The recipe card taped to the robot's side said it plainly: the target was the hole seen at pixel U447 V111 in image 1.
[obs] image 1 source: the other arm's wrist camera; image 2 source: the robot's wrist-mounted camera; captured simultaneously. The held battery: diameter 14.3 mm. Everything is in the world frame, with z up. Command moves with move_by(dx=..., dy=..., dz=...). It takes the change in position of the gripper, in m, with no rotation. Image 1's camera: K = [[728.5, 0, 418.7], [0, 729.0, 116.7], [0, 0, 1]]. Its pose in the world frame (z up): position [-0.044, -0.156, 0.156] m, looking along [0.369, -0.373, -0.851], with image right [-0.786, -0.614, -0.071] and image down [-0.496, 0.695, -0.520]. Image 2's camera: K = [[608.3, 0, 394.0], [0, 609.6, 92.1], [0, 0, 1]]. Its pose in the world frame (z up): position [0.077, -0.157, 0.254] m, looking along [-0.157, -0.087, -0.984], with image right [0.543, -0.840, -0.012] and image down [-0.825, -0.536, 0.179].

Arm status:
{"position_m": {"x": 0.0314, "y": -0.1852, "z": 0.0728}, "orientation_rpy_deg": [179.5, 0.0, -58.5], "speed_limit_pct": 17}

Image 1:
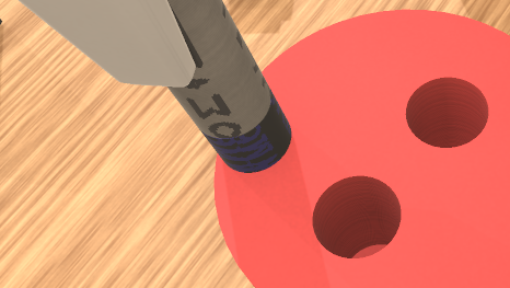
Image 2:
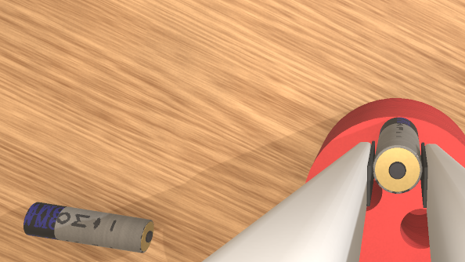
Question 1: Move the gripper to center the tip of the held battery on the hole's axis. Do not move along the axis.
move_by(dx=-0.0258, dy=-0.0269, dz=0.0000)
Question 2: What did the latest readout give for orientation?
[179.5, 0.0, -58.5]
